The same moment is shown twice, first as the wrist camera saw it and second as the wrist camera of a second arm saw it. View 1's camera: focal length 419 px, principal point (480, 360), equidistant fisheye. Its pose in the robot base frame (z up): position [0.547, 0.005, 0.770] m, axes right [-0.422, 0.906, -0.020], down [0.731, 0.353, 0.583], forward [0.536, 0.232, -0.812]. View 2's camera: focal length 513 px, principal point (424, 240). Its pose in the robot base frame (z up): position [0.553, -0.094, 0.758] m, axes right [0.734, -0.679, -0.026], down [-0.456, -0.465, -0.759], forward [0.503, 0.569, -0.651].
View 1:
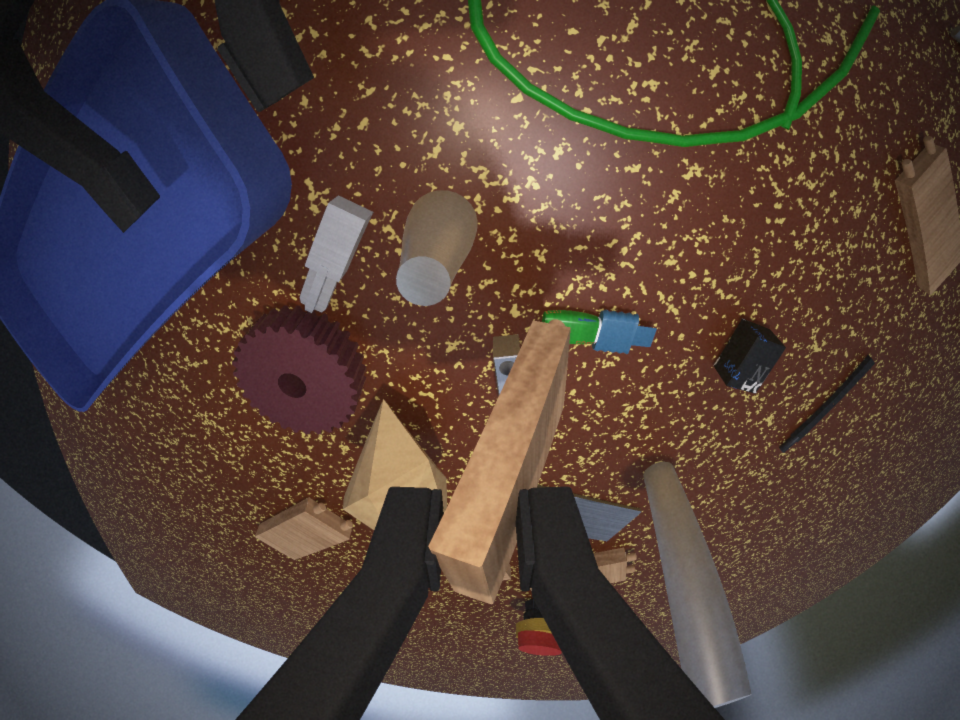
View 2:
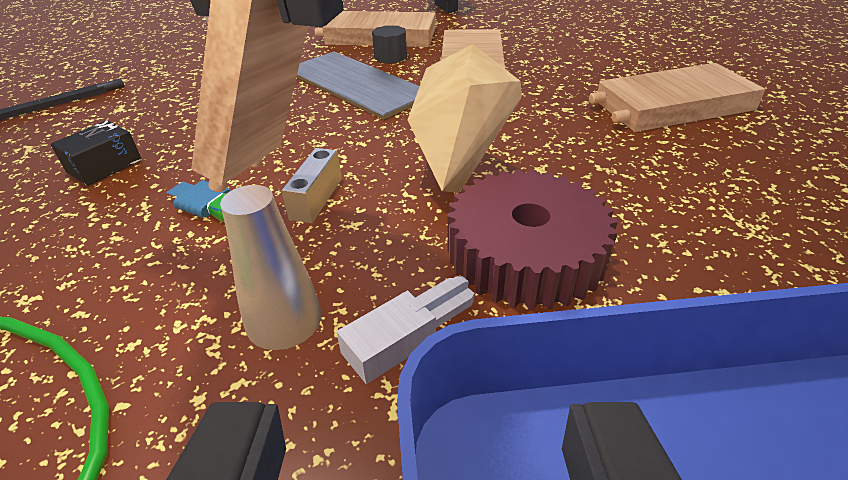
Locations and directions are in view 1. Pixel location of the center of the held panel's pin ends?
(556, 350)
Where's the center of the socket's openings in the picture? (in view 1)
(510, 390)
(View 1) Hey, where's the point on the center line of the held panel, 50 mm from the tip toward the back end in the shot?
(502, 491)
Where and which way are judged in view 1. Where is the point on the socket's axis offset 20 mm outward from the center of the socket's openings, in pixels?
(513, 430)
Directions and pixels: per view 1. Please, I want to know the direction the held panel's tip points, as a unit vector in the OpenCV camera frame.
[0.36, -0.67, 0.64]
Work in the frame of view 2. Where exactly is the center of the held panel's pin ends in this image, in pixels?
(236, 175)
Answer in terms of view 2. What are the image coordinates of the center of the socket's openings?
(310, 168)
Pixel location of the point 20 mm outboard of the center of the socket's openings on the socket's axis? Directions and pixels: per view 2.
(300, 118)
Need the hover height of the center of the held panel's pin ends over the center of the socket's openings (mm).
8.8 mm
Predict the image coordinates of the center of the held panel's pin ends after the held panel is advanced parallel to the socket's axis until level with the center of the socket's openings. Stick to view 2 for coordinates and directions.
(242, 197)
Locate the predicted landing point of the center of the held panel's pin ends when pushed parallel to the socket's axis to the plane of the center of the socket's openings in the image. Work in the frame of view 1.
(552, 334)
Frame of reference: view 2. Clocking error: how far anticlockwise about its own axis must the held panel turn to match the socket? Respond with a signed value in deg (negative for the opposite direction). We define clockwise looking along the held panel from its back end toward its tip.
5
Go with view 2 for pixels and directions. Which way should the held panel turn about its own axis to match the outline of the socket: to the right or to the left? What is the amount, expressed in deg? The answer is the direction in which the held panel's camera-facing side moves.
right, 5 degrees
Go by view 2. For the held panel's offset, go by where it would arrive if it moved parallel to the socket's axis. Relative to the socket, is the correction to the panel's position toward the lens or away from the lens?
Away from the lens
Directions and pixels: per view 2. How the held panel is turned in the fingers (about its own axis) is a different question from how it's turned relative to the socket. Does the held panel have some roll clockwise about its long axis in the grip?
no
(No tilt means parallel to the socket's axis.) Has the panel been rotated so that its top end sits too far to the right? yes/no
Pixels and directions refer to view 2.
yes
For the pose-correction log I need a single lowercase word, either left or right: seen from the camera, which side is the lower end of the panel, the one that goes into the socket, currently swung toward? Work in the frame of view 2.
left
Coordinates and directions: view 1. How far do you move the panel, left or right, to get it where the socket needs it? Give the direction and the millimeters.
16.4 mm left
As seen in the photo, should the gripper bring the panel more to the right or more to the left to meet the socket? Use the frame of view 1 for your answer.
It should bring it more to the left.
